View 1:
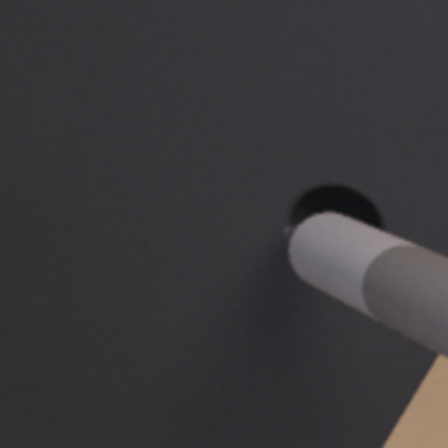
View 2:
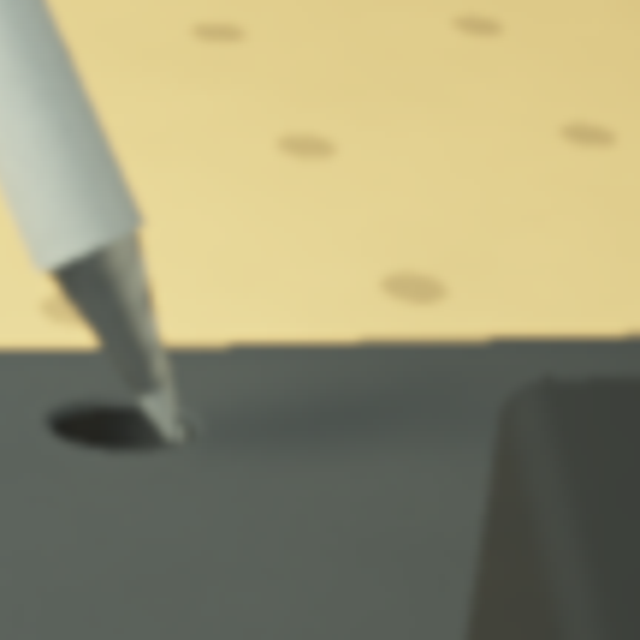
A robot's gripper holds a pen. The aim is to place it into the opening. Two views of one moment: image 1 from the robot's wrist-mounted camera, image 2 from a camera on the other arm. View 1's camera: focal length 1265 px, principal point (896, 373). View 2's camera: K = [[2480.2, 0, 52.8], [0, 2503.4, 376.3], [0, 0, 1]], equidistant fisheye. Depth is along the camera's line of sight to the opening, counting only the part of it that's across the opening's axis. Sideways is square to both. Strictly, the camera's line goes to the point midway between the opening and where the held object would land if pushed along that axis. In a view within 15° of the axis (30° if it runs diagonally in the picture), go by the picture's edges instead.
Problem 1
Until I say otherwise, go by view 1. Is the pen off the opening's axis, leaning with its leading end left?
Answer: yes
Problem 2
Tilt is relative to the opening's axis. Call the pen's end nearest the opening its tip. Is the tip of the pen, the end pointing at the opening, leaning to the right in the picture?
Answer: No
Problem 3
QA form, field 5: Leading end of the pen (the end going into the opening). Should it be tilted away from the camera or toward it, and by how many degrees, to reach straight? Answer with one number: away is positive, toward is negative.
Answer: -22.7°
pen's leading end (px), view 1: (288, 231)
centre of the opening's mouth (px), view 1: (335, 228)
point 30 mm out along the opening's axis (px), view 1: (293, 336)
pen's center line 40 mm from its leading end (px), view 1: (419, 293)
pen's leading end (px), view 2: (176, 439)
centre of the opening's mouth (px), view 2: (124, 423)
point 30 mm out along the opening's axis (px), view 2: (137, 6)
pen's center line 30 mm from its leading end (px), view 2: (1, 44)
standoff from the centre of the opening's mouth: 0.4 mm
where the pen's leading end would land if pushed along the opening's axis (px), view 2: (175, 443)
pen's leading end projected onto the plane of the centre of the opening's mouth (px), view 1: (288, 230)
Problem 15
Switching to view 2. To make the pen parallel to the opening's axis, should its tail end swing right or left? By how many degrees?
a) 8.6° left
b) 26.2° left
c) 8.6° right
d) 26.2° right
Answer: d
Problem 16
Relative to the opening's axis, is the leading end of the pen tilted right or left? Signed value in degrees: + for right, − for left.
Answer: +26.2
